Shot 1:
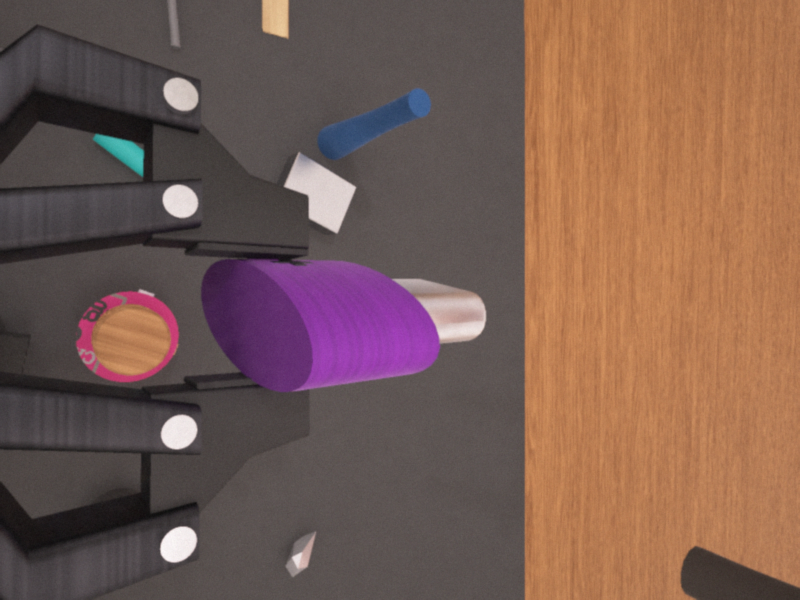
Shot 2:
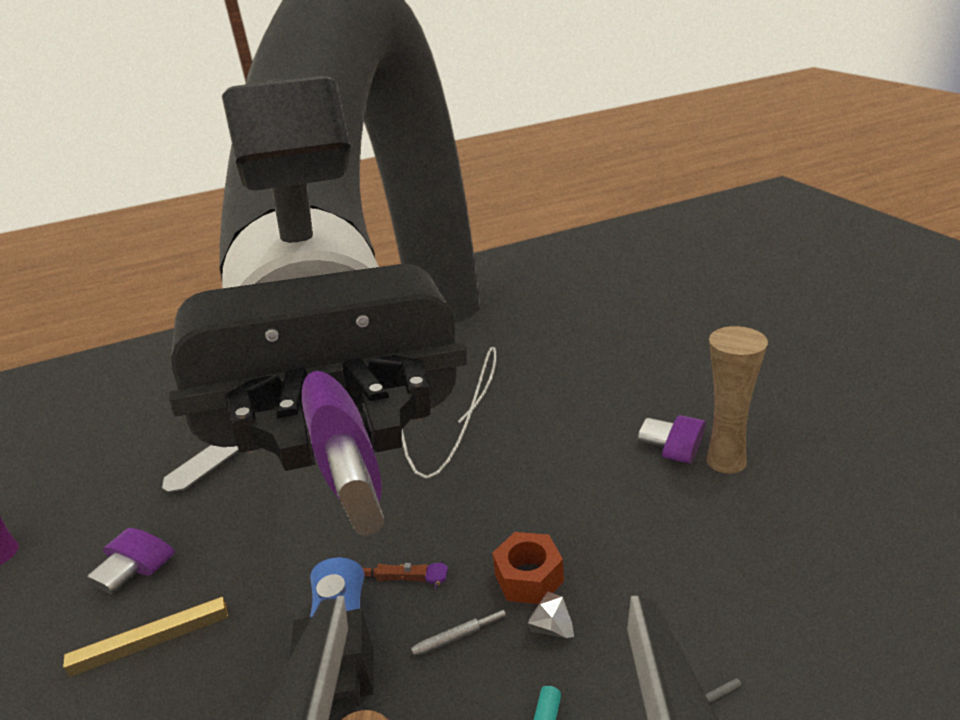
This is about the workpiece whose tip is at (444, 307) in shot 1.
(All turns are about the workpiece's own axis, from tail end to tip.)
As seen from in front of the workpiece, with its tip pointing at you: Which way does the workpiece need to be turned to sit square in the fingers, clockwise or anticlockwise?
clockwise

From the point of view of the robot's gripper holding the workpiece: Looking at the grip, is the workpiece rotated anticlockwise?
no
